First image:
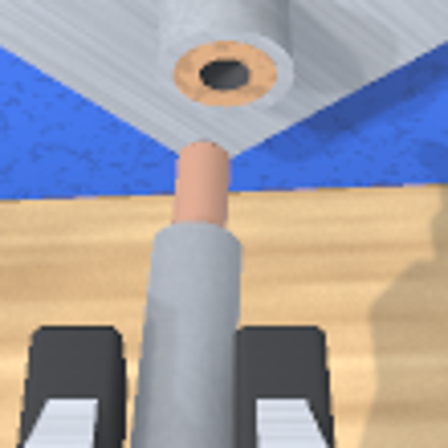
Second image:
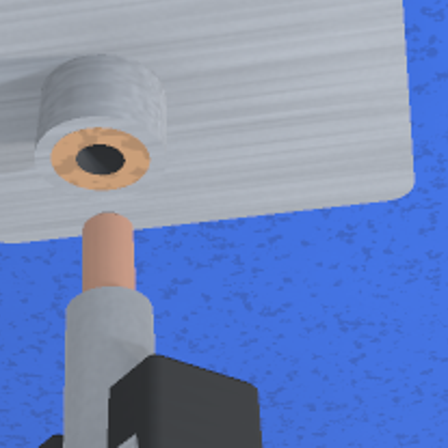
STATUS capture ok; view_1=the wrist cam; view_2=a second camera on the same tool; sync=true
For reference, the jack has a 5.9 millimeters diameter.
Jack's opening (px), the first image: [225, 74]
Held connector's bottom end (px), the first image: [205, 151]
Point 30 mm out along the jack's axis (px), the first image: [230, 338]
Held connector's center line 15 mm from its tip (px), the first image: [194, 285]
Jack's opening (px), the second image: [100, 159]
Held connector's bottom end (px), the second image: [107, 223]
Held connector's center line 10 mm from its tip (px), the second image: [109, 303]
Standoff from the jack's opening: 10 mm
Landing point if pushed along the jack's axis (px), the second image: [111, 149]
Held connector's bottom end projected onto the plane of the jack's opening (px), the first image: [204, 74]
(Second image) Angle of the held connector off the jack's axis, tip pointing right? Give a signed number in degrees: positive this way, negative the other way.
-3
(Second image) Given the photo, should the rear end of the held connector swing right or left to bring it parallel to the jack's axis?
Left
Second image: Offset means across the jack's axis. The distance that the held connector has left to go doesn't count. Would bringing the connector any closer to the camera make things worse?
Yes
